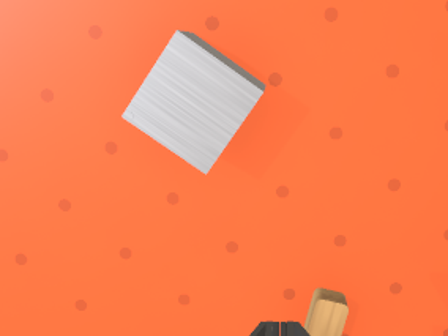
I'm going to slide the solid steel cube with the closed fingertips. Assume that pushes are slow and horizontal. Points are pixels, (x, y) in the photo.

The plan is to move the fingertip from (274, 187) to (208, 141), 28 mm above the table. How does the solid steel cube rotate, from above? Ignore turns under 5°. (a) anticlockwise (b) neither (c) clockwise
c
